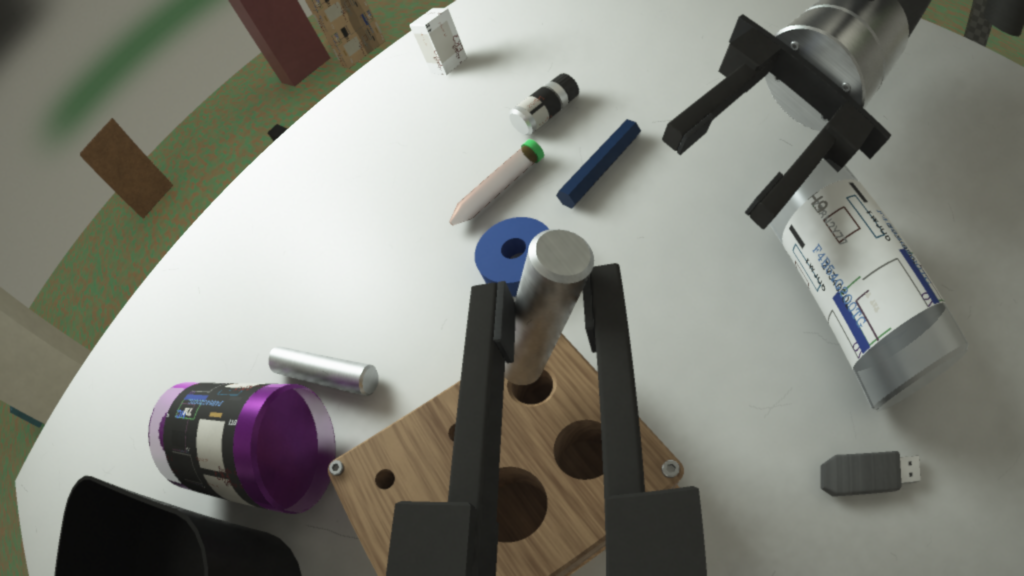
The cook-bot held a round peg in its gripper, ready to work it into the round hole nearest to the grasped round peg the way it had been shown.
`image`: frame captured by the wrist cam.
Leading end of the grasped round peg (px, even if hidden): [520, 365]
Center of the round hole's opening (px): [531, 383]
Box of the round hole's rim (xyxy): [510, 365, 552, 403]
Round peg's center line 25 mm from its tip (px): [530, 338]
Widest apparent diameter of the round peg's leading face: 37 px
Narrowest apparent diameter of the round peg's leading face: 33 px
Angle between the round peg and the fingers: 83 degrees
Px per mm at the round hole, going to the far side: 2.1
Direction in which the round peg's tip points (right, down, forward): [-0.12, 0.53, 0.84]
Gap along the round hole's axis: 13 mm
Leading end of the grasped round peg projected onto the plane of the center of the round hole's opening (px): [525, 380]
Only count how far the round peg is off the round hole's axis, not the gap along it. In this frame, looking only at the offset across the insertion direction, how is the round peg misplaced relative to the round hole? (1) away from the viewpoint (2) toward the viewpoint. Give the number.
1
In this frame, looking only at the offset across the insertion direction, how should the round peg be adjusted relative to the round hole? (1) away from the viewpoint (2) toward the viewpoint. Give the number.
2
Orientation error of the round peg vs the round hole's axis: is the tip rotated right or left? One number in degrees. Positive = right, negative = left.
-14
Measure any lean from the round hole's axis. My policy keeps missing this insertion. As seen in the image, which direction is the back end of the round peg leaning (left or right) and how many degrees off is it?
Right, 14 degrees
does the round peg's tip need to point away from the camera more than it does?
no
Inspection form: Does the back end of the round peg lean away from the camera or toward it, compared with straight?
The back end leans 9° toward the camera.
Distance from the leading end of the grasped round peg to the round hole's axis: 3 mm
